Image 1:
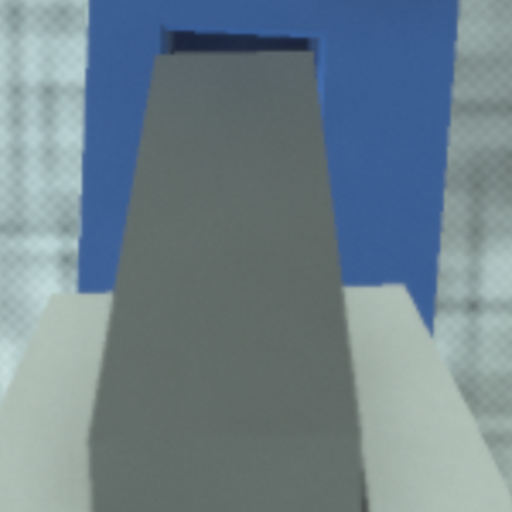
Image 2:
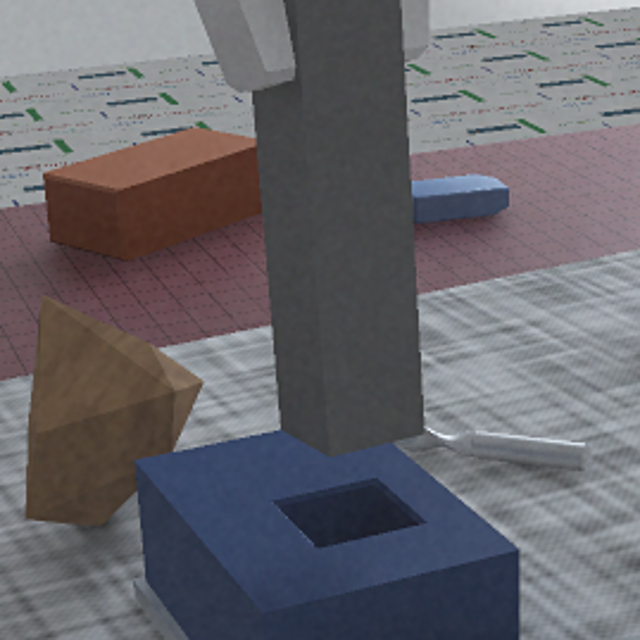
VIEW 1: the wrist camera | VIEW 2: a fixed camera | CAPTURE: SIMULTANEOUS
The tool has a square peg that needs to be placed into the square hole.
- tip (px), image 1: (236, 127)
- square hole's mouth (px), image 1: (239, 109)
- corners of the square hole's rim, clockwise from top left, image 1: (167, 31), (320, 39), (310, 187), (160, 179)
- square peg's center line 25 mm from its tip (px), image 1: (234, 200)
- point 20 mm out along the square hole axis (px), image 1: (240, 147)
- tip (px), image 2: (351, 431)
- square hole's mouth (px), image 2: (347, 511)
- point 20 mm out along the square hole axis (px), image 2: (344, 413)
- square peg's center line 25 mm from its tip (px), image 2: (342, 297)
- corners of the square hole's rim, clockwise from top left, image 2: (276, 502), (374, 480), (421, 521), (319, 545)
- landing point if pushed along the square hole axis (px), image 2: (355, 514)
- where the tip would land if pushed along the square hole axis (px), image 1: (235, 96)
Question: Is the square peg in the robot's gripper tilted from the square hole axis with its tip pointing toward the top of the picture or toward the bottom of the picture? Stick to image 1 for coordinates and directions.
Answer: up
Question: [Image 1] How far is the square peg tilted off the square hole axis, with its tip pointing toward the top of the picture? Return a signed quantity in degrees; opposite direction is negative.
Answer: 5
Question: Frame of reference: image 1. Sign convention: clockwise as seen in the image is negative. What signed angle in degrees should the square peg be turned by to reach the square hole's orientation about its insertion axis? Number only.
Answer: -4
